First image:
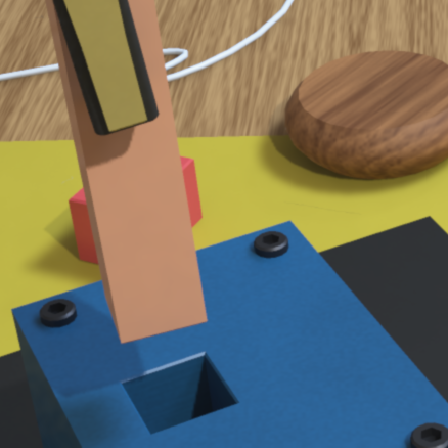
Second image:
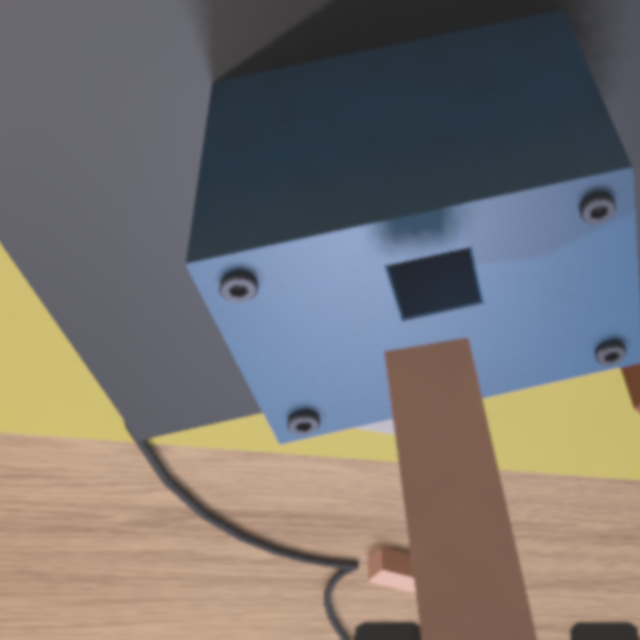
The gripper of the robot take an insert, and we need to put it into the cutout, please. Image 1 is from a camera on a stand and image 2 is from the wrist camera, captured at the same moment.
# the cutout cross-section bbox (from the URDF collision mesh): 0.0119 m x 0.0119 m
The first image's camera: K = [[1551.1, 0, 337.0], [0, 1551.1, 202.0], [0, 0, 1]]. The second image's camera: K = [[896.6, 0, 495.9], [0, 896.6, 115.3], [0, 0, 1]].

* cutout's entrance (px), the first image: [178, 391]
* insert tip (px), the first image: [155, 311]
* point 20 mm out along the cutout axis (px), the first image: [157, 267]
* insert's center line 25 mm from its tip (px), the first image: [123, 134]
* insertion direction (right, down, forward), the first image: [0.07, 0.84, 0.54]
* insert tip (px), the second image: [428, 368]
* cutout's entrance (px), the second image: [435, 285]
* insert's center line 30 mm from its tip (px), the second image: [470, 604]
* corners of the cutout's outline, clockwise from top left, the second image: [386, 266], [469, 248], [482, 302], [403, 320]
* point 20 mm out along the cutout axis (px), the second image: [453, 403]
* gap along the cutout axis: 15 mm
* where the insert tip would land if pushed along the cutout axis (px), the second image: [417, 280]
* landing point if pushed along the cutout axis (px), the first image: [172, 406]
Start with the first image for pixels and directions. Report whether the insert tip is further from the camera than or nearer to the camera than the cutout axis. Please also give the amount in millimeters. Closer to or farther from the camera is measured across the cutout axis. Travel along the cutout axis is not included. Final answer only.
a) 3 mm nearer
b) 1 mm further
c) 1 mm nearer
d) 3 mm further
a
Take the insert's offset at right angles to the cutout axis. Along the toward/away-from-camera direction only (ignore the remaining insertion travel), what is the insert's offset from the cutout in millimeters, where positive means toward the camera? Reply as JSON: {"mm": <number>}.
{"mm": 3}
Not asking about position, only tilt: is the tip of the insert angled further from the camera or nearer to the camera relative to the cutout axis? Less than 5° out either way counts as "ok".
ok
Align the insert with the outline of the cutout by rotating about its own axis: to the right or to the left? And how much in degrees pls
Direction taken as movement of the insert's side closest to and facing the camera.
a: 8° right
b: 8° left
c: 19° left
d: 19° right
a
